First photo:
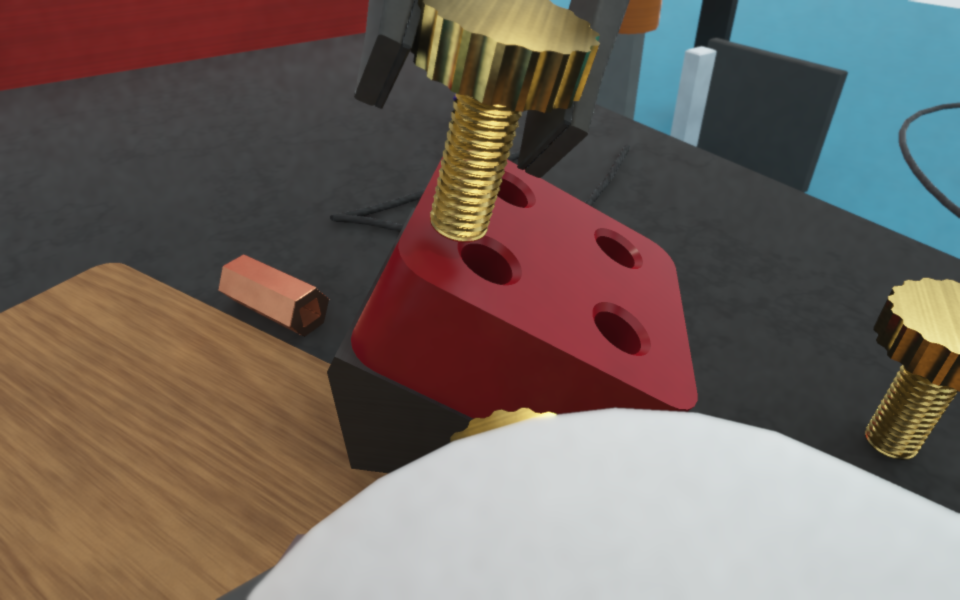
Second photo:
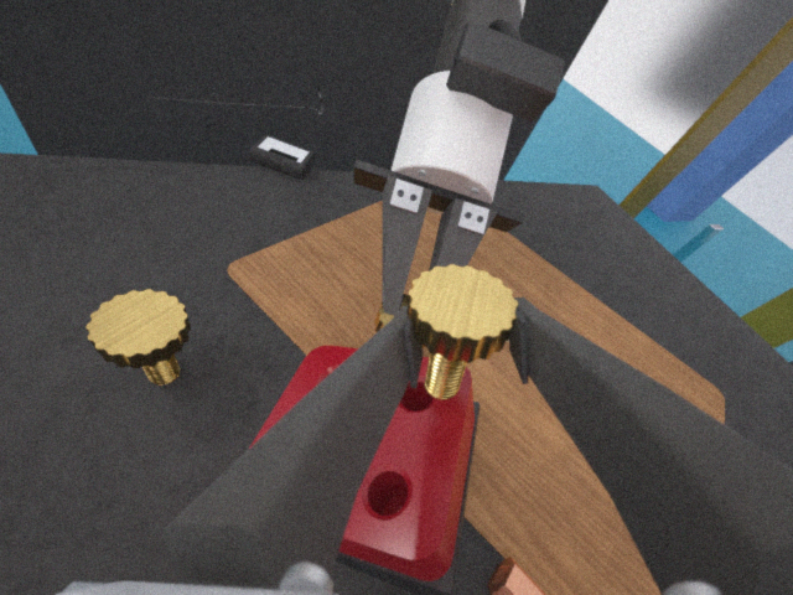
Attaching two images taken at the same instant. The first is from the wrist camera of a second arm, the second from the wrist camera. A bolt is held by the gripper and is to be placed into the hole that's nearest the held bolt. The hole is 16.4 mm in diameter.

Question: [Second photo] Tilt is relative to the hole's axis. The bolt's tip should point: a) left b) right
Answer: b
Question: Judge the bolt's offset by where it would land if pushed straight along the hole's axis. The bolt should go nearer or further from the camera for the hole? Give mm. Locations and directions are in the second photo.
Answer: Further, 2.9 mm.
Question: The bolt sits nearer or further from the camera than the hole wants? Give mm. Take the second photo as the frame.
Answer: Nearer, 2.9 mm.
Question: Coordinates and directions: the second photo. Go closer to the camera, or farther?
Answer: Farther.
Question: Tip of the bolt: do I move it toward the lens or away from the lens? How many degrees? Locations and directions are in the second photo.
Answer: Toward the lens, 3°
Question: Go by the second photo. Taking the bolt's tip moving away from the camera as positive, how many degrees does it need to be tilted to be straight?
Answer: -3°
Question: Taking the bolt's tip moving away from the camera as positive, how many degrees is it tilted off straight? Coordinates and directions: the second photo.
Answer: 3°
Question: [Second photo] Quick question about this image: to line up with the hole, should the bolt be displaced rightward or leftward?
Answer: It should be displaced leftward.
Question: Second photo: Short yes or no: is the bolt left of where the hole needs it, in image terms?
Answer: No
